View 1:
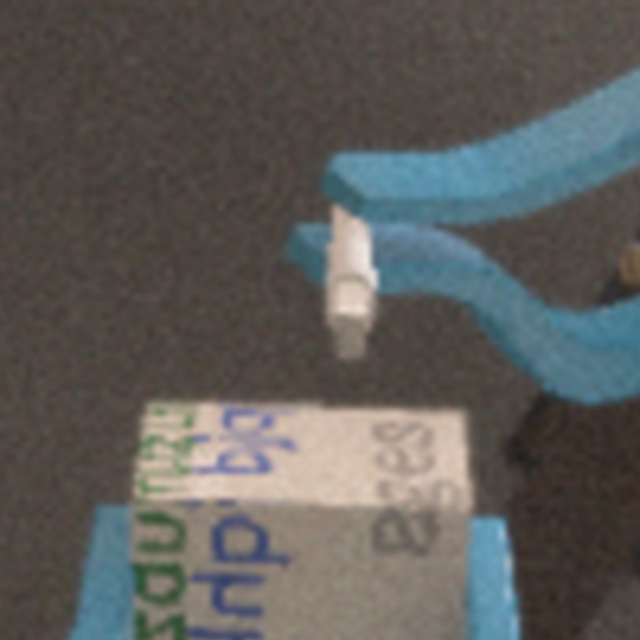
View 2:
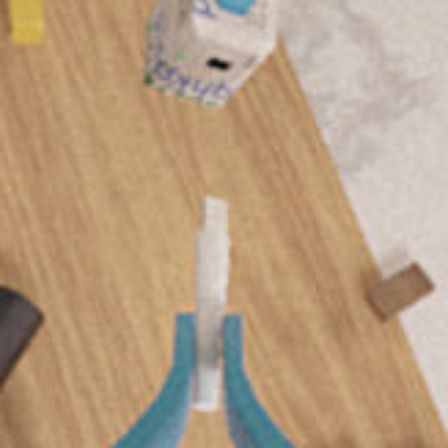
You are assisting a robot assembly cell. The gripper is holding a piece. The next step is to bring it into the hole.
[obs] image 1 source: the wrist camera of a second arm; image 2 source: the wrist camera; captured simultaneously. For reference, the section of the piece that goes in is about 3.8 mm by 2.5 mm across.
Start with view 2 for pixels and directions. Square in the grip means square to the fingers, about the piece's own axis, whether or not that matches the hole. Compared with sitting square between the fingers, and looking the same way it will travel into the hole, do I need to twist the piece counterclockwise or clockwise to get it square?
counterclockwise

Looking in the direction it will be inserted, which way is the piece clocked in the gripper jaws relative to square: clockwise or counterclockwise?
Clockwise

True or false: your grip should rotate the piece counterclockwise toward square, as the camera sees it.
True
